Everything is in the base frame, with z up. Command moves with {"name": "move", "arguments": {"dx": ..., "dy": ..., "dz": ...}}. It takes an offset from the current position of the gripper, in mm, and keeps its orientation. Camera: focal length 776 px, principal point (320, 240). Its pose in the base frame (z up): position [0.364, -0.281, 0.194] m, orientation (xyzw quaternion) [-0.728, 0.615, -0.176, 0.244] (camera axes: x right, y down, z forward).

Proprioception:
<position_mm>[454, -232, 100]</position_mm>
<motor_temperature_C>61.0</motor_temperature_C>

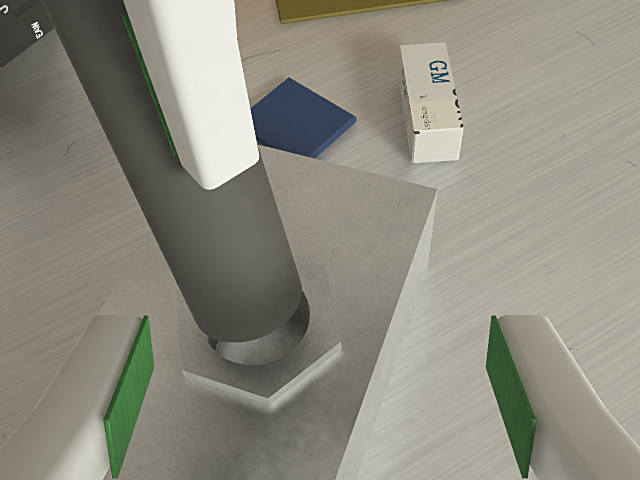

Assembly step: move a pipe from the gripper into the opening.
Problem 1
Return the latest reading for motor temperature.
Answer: 61.0 C
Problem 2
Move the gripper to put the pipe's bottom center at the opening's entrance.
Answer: {"name": "move", "arguments": {"dx": 1, "dy": -1, "dz": -9}}
